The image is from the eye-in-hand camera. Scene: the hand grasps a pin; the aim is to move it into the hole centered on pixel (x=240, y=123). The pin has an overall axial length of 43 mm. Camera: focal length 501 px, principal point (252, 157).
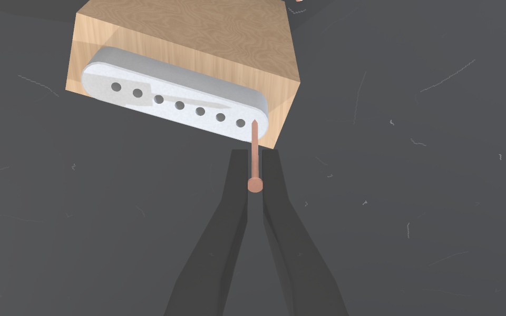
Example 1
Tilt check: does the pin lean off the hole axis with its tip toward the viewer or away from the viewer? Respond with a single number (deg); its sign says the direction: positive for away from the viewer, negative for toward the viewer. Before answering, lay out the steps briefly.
Tip at (254, 119)
30 mm back along its center line: (255, 162)
If it were straight, that would be at (254, 162)
The difference has a component of 0.0 px toward the viewer
At about 2.61 px/mm, that's 0.0 / 2.61 = 0.0 mm
Its back end leans asin(0.0 / 30) = 0° that way
=> 0
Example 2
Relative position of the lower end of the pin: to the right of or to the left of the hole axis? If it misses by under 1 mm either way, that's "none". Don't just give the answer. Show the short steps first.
Tip at (254, 119), hole at (240, 123)
Gap along the axis ≈ 6.9 mm
Pushed straight in, it lands at (254, 111)
Its miss has a component of 13.9 px to the right
Scale that way ≈ 2.58 px/mm
Offset = 13.9 / 2.58 = 5.4 mm
=> right
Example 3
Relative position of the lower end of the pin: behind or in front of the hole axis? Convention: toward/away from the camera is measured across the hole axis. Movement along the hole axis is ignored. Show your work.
Tip at (254, 119), hole at (240, 123)
Gap along the axis ≈ 6.9 mm
Pushed straight in, it lands at (254, 111)
Its miss has a component of 12.1 px toward the viewer
Scale that way ≈ 2.3 px/mm
Offset = 12.1 / 2.3 = 5.3 mm
=> in front
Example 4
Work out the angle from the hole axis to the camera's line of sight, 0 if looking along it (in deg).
28 degrees
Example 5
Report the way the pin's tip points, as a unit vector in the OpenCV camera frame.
[0.00, -0.53, 0.85]
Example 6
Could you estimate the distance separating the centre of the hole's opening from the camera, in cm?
19.7 cm
